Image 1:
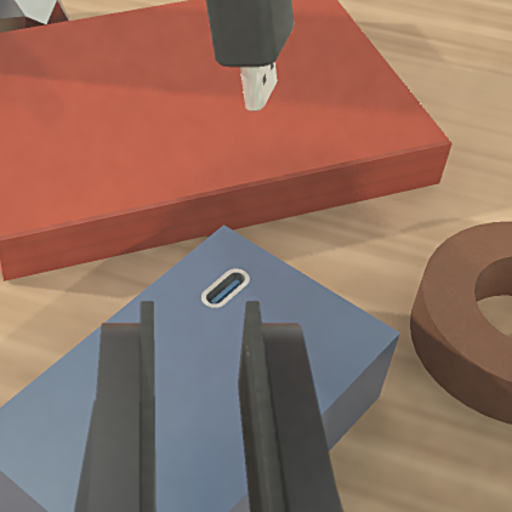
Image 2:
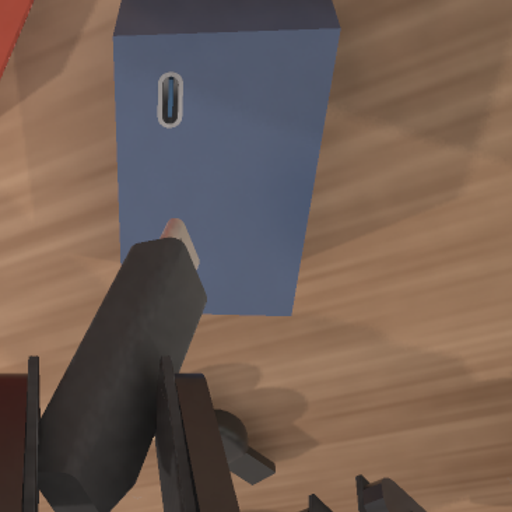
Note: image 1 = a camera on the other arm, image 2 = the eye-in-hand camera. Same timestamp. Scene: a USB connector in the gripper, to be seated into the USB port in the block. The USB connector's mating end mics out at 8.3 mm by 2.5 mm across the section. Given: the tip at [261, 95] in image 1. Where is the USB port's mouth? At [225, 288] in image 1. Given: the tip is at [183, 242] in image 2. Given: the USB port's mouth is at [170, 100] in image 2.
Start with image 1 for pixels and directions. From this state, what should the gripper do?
Swing the USB connector's back end 12.1 degrees to the right and 6.8 degrees nearer to the camera, pivoting on its tip. Twist it 22.1 degrees clockwise, as seen from its back end. Move the USB connector 2.2 mm to the left and 2.8 mm further from the camera. Then push it straight in.
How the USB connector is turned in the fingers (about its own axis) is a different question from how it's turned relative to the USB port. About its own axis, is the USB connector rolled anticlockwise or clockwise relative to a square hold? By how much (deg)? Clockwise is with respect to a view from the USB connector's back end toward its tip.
27.9 degrees anticlockwise
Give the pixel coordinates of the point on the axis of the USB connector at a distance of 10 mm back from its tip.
[252, 23]
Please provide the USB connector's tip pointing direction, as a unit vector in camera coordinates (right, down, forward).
[0.19, 0.73, 0.65]
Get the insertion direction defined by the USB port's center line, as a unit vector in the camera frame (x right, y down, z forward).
[0.00, 0.64, 0.77]
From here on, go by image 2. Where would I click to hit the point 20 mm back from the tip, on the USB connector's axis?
[139, 339]
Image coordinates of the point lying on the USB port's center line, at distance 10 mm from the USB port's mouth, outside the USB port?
[167, 127]
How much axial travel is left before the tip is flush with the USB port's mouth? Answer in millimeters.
40.9 mm
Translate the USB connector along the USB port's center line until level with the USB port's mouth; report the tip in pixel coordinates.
[190, 106]
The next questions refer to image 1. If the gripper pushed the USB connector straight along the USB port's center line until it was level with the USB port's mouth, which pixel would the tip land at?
[237, 302]
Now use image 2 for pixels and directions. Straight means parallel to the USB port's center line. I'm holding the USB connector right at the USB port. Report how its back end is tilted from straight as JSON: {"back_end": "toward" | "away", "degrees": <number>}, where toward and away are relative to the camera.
{"back_end": "away", "degrees": 1.9}
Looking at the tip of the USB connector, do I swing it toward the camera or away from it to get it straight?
Away
